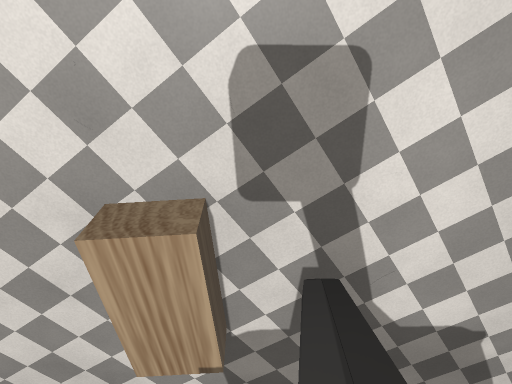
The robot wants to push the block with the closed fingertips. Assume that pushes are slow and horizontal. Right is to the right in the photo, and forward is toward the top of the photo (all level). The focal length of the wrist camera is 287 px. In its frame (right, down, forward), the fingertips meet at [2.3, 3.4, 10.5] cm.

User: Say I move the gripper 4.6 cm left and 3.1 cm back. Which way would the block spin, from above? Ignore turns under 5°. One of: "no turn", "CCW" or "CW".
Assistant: CW

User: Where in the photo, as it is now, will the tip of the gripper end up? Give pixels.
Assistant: [201, 341]

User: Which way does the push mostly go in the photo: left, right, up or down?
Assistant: left

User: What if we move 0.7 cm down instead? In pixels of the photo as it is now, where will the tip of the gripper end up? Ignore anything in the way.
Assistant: [315, 272]
